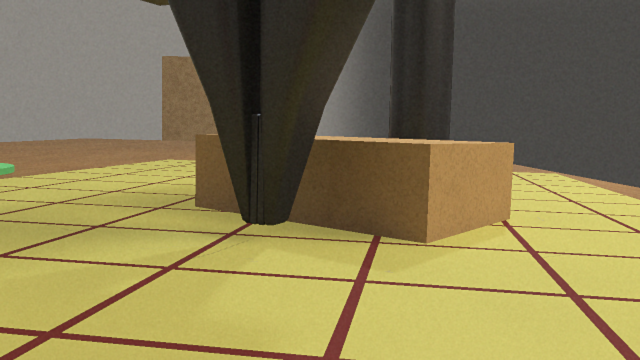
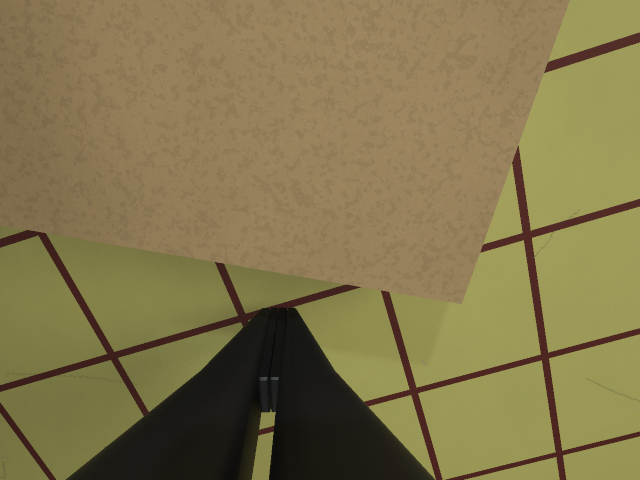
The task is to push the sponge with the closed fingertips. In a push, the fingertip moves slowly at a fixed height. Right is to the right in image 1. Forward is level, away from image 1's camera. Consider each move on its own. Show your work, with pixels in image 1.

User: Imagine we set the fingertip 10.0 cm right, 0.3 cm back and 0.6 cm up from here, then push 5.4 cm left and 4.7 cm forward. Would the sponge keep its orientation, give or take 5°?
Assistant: Center of mass: [349, 175]
Path: [590, 212] to [395, 191]
The line of the push goes through the center of mass.
That leaves almost no lever to turn it.
Answer: Yes.

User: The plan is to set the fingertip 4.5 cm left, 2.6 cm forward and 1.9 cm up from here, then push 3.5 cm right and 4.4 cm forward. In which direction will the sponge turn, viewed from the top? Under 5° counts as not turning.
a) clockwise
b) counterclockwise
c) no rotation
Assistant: Center of mass: [349, 175]
Path: [145, 155] to [256, 152]
Looking along the push, its line passes 3.8 cm left of the center of mass.
Pushing on the left turns it clockwise.
Answer: a

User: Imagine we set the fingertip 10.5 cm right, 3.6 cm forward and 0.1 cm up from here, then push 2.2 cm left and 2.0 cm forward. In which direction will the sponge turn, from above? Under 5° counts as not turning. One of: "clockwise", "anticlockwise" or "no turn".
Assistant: Center of mass: [349, 175]
Path: [552, 210] to [479, 201]
Looking along the push, its line passes 3.4 cm right of the center of mass.
Pushing on the right turns it counterclockwise.
Answer: anticlockwise

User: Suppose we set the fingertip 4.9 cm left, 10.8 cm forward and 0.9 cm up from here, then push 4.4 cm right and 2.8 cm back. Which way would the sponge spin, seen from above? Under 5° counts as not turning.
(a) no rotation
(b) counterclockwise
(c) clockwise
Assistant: Center of mass: [349, 175]
Path: [187, 167] to [271, 173]
The line of the push goes through the center of mass.
That leaves almost no lever to turn it.
Answer: a

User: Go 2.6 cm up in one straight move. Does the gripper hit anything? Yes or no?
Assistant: Path of the gripper's tip: [265, 222] to [266, 140]
Height above the table: 0.5 cm to 3.0 cm
Nothing is in the way.
Answer: No
